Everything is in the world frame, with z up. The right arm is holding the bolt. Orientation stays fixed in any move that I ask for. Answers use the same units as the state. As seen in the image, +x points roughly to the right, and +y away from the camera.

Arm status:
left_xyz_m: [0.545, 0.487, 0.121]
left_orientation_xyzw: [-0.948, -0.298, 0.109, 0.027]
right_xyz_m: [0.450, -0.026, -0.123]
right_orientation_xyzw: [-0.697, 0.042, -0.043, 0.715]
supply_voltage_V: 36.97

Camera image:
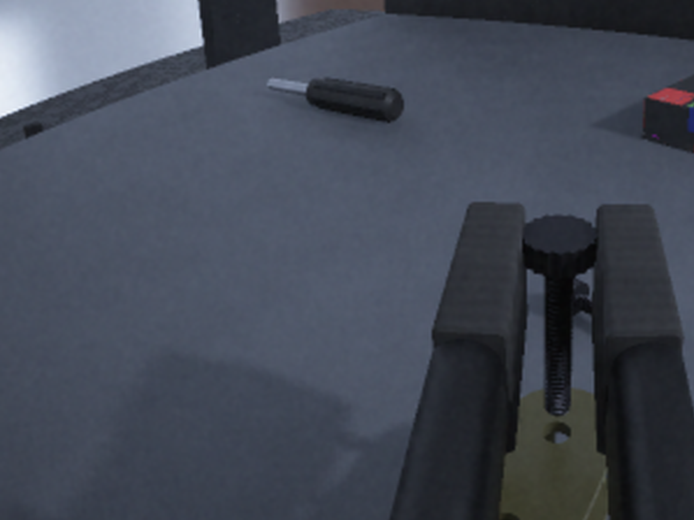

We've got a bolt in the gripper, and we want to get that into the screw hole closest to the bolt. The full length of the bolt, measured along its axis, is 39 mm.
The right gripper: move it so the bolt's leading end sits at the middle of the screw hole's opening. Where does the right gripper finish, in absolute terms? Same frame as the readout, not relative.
[0.450, -0.026, -0.130]
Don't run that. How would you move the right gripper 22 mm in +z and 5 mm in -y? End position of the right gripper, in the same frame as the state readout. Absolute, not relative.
[0.450, -0.031, -0.101]
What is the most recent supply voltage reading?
36.97 V
